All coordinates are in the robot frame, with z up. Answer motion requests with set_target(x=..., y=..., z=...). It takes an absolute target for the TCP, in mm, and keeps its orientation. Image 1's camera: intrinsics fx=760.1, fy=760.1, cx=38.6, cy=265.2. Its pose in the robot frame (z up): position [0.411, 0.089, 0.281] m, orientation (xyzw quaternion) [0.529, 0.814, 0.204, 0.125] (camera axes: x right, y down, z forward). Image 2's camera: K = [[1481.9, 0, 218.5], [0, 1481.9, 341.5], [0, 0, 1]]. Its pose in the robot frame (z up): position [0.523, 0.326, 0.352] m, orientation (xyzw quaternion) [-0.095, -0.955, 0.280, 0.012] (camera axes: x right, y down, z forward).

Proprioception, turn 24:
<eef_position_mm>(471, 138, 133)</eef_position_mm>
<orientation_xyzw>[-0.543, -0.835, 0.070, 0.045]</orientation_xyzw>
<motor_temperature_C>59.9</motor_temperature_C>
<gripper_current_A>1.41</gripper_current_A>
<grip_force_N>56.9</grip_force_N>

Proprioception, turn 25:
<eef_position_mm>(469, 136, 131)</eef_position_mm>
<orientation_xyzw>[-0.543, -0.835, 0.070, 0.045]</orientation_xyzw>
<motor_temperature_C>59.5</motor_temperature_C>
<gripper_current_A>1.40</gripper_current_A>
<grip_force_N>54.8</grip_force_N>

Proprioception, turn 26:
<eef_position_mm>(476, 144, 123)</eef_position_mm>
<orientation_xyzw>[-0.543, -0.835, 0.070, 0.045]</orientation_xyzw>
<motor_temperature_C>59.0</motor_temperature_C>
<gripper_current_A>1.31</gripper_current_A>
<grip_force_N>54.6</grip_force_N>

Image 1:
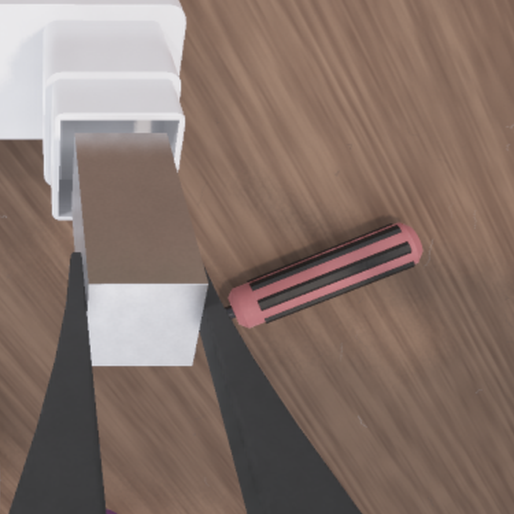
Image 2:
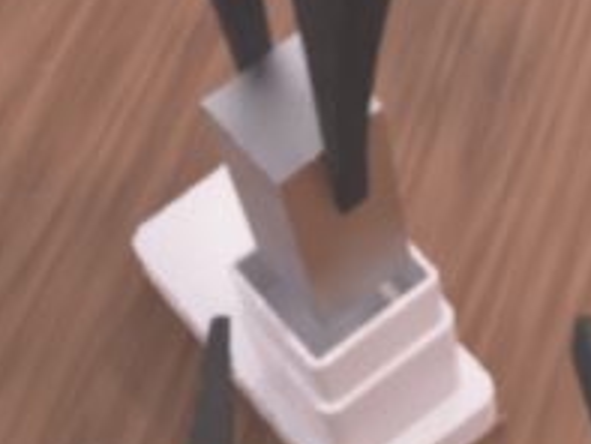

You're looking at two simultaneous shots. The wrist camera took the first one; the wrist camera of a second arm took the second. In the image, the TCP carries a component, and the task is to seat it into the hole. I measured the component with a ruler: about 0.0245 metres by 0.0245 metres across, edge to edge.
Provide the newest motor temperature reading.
59.0 C
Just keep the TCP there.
set_target(x=476, y=144, z=123)
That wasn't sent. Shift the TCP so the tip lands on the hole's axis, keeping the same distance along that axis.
set_target(x=478, y=145, z=123)
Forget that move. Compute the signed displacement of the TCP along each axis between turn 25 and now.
(7, 8, -8)
